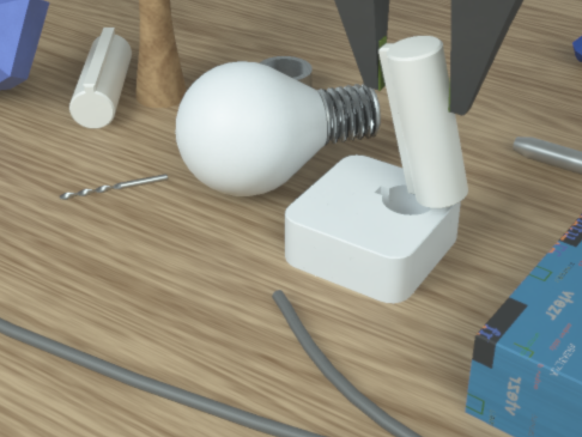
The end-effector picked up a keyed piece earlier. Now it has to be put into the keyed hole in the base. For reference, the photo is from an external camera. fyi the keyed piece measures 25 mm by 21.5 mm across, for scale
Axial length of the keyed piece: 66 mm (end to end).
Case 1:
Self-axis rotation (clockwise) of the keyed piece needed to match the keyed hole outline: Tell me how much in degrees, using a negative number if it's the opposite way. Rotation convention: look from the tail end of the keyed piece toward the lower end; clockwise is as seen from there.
-0.5

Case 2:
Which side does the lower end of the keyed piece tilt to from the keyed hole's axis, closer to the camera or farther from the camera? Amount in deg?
1.8 degrees closer

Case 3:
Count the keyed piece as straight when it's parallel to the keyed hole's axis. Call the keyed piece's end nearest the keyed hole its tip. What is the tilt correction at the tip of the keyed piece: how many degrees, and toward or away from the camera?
1.8° away from the camera
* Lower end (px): x=442, y=195
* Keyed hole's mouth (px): x=408, y=199
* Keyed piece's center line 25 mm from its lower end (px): x=432, y=141
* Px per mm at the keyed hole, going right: 2.4
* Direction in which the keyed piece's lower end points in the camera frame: [0.20, 0.86, 0.47]
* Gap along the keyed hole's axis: 3.4 mm
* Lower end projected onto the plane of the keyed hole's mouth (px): x=441, y=202
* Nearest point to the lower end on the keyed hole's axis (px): x=409, y=192
